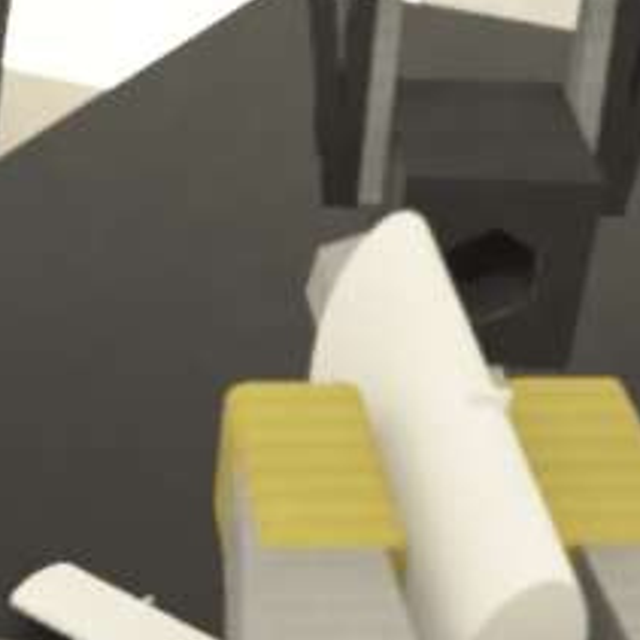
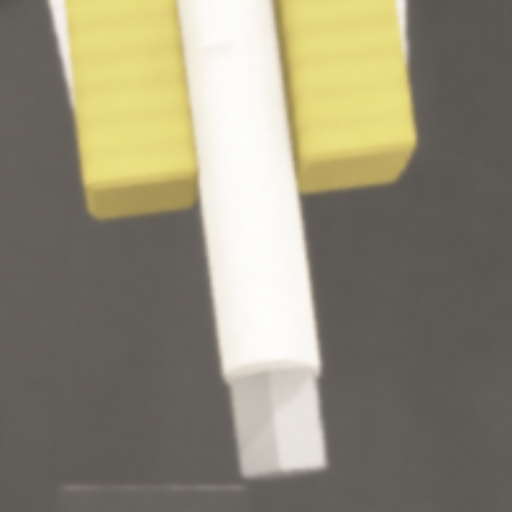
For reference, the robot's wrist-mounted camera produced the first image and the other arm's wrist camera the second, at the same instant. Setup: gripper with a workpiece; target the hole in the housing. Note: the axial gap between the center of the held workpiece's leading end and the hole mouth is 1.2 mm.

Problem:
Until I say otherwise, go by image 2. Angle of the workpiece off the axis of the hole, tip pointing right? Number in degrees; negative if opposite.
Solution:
7
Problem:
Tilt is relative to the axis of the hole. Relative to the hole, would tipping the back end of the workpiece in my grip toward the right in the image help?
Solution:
Yes
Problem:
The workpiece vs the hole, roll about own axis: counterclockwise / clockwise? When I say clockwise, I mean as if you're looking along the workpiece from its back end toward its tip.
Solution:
clockwise
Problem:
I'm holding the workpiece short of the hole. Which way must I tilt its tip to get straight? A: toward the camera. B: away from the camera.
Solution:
B
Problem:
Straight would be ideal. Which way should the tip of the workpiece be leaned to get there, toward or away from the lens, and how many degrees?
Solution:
Away from the lens, 5°
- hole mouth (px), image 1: (488, 276)
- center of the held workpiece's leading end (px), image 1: (352, 273)
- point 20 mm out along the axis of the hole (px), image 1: (523, 400)
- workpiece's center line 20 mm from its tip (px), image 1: (401, 420)
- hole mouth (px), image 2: (153, 487)
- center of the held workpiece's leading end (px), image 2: (285, 473)
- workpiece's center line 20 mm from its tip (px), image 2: (253, 226)
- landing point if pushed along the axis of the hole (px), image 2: (285, 487)
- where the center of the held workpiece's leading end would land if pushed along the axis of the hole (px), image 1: (351, 266)
